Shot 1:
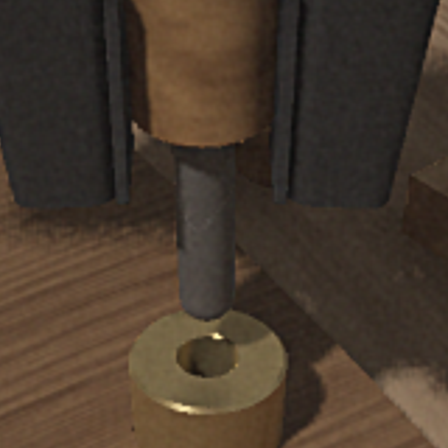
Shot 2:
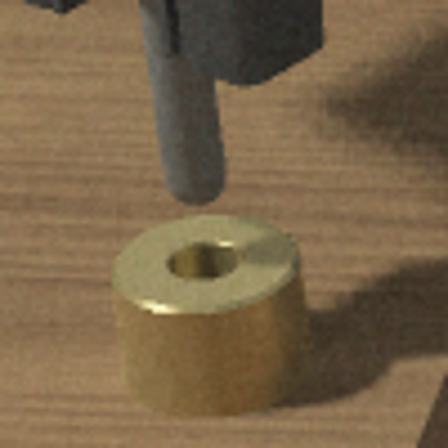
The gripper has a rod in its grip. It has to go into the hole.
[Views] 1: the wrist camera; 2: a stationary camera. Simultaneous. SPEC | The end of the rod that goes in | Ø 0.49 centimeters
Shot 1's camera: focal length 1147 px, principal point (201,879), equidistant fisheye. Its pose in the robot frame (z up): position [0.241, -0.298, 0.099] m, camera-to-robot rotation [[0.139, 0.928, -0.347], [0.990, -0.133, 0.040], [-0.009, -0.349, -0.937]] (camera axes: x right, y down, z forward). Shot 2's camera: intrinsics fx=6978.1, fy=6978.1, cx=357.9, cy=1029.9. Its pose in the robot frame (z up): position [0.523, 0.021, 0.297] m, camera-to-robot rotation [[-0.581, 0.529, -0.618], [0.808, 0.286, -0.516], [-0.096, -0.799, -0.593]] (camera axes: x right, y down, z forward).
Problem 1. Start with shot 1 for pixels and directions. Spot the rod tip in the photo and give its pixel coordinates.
(207,314)

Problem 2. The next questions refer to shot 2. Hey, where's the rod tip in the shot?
(199,201)

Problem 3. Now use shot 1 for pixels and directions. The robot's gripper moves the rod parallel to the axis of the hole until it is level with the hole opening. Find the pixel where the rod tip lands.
(207,354)

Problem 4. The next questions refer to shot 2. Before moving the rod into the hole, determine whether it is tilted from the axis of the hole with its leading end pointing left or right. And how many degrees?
0.8° right

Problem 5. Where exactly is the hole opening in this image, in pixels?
(205,260)

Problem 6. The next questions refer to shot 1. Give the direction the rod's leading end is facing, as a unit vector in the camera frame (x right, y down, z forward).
[0.02, 0.34, 0.94]

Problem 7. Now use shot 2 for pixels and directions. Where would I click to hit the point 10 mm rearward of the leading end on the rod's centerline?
(183,88)

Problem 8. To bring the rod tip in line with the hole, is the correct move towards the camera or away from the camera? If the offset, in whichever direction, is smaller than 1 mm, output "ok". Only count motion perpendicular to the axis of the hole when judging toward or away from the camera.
ok

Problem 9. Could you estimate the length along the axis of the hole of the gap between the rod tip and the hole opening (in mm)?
5.2

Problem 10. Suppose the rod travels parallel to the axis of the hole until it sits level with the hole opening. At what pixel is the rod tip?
(206,259)

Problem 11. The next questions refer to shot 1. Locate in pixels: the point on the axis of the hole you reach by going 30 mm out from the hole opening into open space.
(205,84)

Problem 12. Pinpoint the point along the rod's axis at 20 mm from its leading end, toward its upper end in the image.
(203,135)

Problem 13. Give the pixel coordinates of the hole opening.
(207,355)
